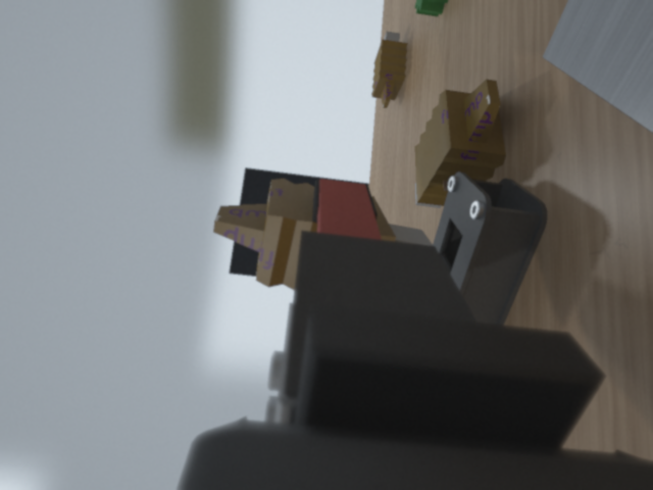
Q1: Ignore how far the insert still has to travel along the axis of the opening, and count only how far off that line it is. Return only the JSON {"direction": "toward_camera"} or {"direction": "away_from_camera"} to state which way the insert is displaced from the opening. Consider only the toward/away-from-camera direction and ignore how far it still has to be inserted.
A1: {"direction": "toward_camera"}

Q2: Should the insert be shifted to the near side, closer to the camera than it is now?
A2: No

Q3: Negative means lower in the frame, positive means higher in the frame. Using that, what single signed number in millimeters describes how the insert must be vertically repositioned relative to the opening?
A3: +4.7 mm

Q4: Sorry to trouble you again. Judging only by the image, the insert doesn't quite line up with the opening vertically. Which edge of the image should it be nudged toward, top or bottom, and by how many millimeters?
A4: Top, 4.7 mm

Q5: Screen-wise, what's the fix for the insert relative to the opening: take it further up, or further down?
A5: Take it further up on the screen.

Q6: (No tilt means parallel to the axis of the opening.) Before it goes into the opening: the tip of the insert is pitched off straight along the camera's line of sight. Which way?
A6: Away from the lens

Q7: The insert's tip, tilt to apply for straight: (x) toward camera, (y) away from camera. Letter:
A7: x

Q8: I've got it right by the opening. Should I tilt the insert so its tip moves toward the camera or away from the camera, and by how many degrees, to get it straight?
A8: Tip toward the camera, 6°

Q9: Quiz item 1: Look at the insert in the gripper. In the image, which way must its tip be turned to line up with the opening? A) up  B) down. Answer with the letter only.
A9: A

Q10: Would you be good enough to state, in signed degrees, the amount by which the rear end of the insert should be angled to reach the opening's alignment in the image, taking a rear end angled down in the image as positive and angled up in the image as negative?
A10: +3°
